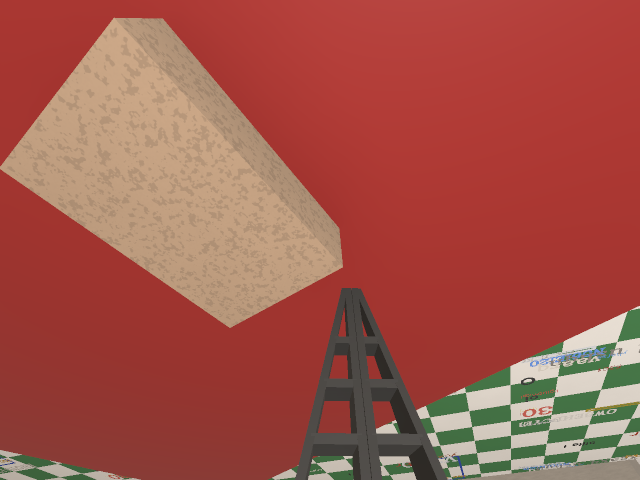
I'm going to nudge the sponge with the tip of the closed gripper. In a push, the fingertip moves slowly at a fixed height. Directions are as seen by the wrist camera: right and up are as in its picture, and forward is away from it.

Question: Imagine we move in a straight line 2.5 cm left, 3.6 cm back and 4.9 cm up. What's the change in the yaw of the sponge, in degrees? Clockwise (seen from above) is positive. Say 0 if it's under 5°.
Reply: -28

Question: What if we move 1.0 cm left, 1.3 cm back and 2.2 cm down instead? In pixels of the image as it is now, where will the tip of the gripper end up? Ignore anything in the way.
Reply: (330, 347)

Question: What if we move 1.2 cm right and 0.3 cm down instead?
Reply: (376, 297)

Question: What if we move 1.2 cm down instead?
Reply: (350, 315)
